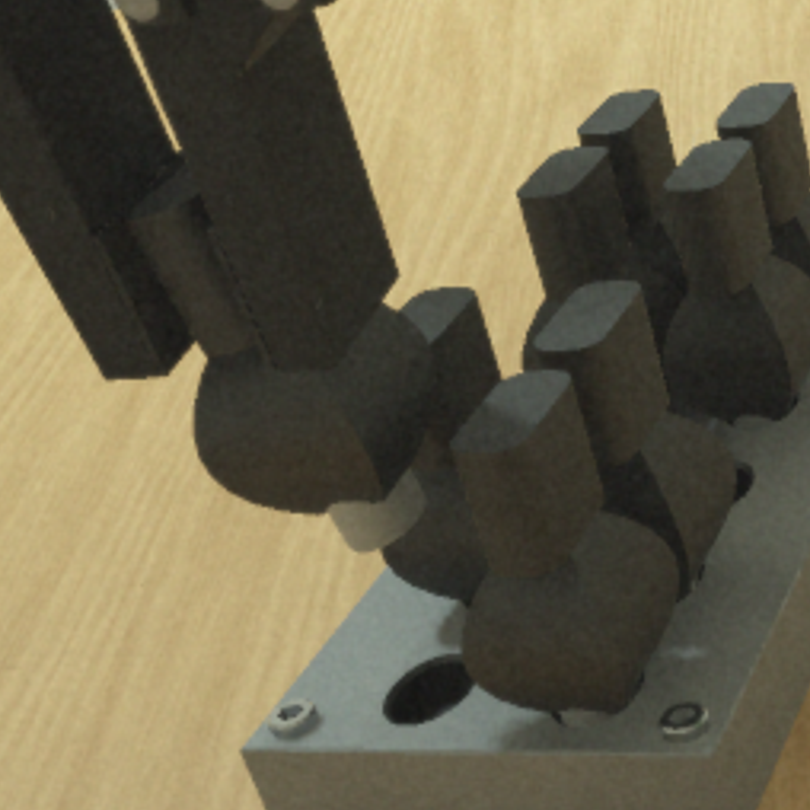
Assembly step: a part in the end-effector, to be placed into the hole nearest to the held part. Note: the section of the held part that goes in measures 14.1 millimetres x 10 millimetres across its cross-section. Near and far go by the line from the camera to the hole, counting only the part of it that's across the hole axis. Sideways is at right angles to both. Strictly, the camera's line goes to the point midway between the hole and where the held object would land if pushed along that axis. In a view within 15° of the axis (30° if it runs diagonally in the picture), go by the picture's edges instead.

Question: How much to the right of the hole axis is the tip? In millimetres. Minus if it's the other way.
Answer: 2.1
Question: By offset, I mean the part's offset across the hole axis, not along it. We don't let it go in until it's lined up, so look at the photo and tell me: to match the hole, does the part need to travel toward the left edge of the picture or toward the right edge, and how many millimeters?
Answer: Toward the left edge, 2.1 mm
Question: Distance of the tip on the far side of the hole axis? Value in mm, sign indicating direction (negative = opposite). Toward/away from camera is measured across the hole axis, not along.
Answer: -2.5
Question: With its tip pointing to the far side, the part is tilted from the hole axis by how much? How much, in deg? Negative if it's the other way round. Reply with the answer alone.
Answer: -5
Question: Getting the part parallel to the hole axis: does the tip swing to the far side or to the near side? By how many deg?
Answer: Far side, 5°
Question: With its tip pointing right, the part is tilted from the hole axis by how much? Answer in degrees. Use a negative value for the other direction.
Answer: 9
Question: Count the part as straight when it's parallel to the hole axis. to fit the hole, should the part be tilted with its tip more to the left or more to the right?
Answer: left
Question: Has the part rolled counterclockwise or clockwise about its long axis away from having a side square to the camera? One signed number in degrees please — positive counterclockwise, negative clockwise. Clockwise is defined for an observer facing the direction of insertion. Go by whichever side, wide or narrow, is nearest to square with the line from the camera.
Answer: -36
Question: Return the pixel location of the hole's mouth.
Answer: (431, 688)
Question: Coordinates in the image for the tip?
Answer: (388, 523)
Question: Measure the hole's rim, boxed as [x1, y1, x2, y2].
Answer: [388, 657, 472, 721]
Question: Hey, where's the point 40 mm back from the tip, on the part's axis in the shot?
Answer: (231, 250)
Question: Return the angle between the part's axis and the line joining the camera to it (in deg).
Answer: 67°
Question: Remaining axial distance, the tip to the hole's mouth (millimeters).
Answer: 27.8 mm
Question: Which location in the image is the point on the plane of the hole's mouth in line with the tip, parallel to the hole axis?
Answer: (449, 692)
